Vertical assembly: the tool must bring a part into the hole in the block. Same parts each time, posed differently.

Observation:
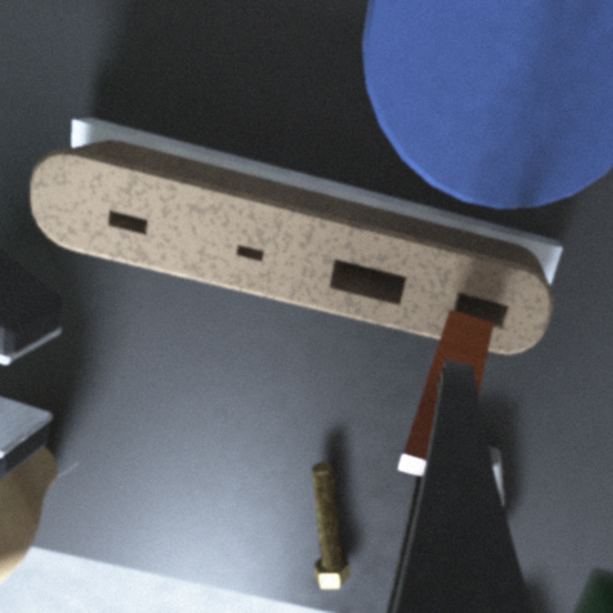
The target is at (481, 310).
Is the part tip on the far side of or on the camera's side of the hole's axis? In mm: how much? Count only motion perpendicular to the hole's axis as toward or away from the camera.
far side, 2 mm

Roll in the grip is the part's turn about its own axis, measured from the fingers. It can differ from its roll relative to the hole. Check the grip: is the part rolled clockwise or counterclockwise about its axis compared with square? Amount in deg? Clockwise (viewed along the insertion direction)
clockwise, 1°

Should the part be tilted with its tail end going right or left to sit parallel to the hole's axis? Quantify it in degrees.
right, 11°
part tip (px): (469, 322)
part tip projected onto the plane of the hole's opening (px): (469, 318)
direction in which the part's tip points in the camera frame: [0.16, -0.57, 0.80]

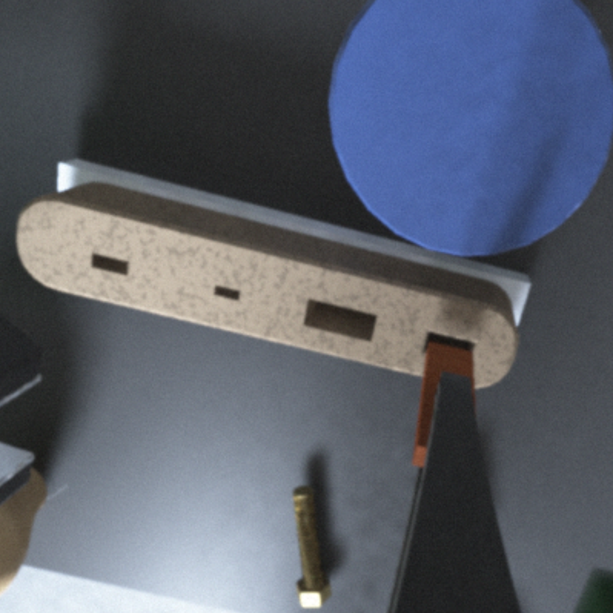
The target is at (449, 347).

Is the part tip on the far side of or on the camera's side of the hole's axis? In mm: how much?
0 mm

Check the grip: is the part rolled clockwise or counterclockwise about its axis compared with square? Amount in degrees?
0°

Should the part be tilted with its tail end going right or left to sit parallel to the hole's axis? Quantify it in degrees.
0°
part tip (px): (449, 354)
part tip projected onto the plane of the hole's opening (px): (449, 347)
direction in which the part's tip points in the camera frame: [0.00, -0.37, 0.93]

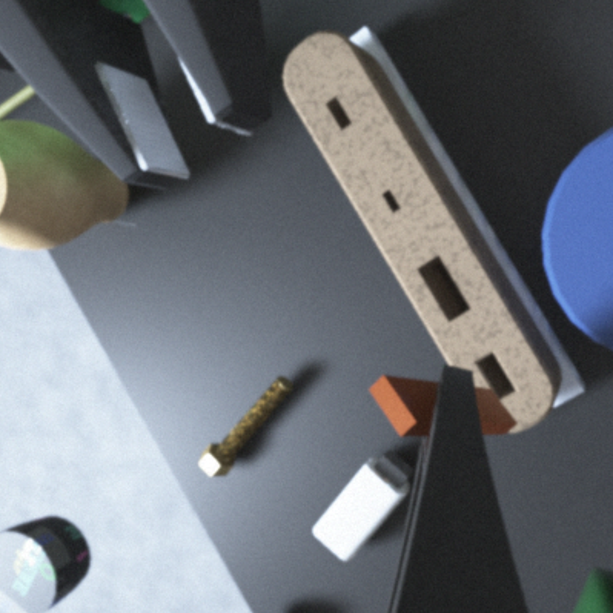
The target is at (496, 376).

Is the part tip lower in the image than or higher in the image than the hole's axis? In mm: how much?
lower, 5 mm

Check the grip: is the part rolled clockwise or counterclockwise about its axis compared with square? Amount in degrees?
clockwise, 21°

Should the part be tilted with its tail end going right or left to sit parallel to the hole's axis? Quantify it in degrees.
right, 15°
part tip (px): (498, 411)
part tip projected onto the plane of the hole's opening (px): (510, 391)
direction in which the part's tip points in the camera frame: [0.46, 0.14, 0.88]

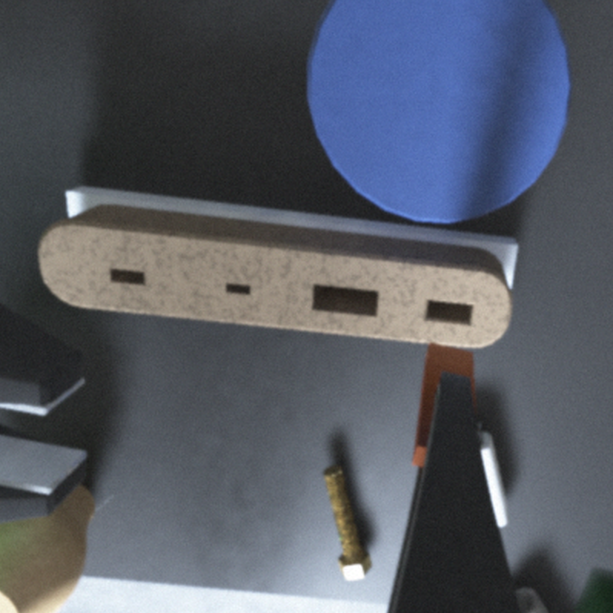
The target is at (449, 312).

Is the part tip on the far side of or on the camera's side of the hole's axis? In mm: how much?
far side, 5 mm

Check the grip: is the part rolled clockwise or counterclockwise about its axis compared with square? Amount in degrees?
0°

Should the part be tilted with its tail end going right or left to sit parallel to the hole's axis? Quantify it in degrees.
right, 2°
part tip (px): (449, 354)
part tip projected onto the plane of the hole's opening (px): (447, 325)
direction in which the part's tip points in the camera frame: [0.00, -0.37, 0.93]

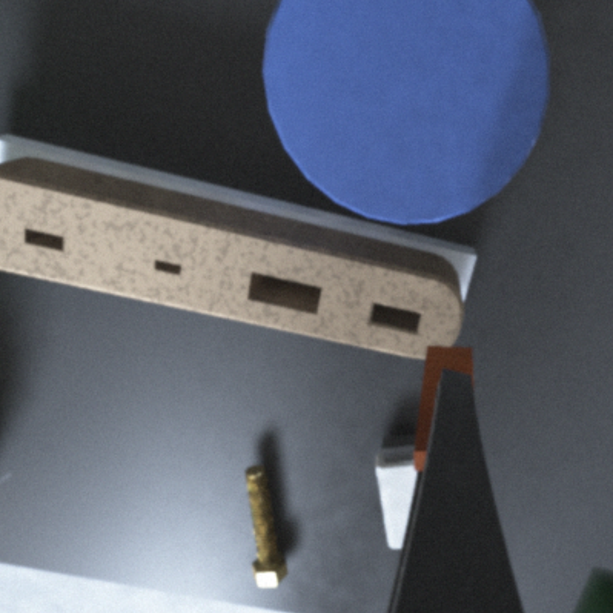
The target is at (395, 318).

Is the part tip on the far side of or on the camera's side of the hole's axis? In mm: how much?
far side, 7 mm

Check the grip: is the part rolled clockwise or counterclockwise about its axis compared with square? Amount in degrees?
counterclockwise, 12°

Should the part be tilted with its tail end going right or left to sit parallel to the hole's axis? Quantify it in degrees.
right, 3°
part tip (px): (449, 353)
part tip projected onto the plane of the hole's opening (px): (447, 339)
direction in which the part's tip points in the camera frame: [0.00, -0.37, 0.93]

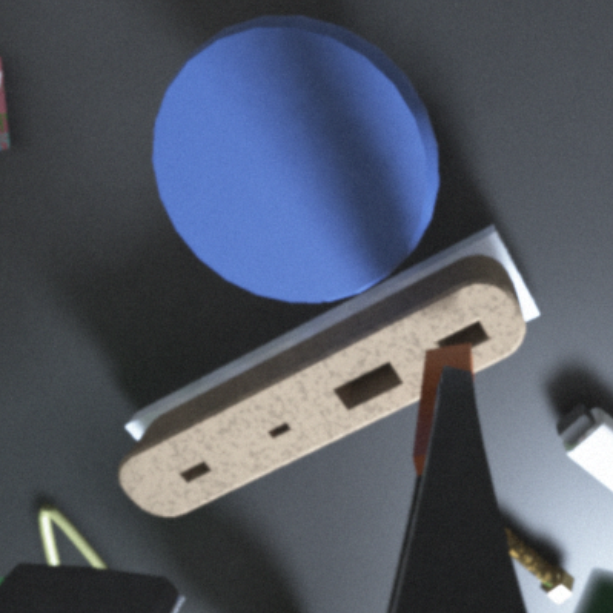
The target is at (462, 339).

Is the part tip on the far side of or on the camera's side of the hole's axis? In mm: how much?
far side, 1 mm

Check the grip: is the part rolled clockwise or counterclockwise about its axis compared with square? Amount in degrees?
counterclockwise, 24°

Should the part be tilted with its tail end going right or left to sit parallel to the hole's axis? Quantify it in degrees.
right, 1°
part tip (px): (449, 353)
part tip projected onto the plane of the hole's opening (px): (449, 342)
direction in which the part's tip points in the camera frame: [0.00, -0.37, 0.93]

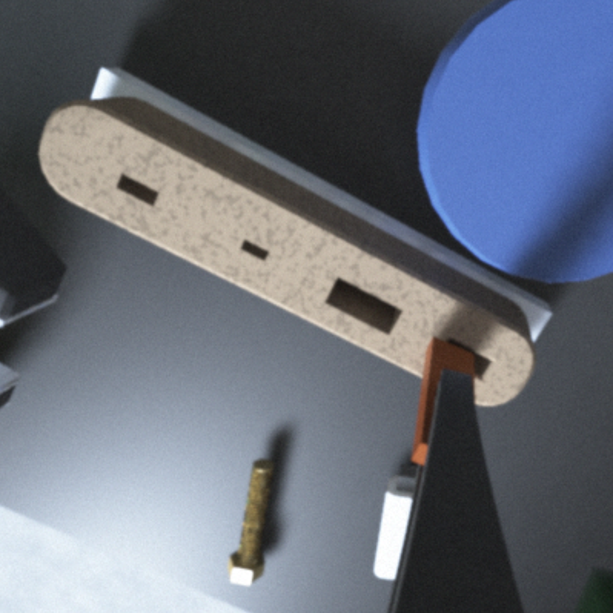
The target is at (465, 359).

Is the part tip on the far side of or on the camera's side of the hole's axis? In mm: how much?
camera's side, 2 mm

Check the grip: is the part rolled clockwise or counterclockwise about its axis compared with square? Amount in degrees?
clockwise, 11°

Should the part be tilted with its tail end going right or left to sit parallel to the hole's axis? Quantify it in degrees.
right, 1°
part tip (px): (450, 351)
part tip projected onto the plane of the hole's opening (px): (450, 351)
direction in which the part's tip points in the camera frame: [0.01, -0.39, 0.92]

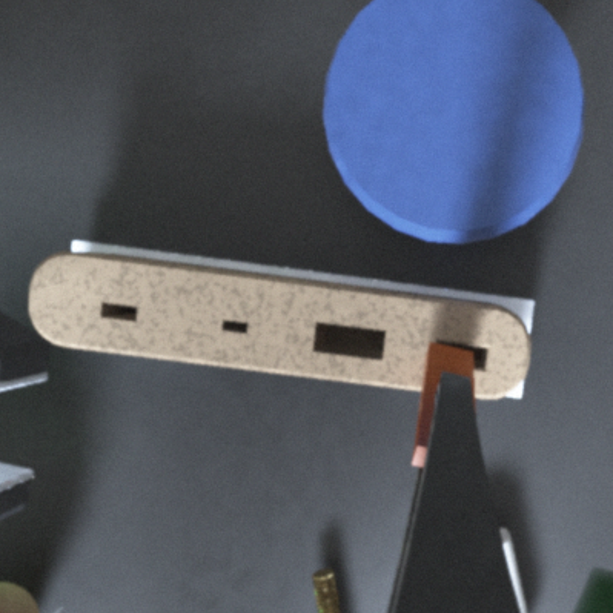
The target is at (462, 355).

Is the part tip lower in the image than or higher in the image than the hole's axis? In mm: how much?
higher, 1 mm

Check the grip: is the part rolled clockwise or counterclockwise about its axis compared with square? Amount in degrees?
0°

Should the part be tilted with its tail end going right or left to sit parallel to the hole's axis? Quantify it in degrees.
right, 2°
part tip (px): (449, 354)
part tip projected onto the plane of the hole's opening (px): (449, 353)
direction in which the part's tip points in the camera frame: [0.00, -0.37, 0.93]
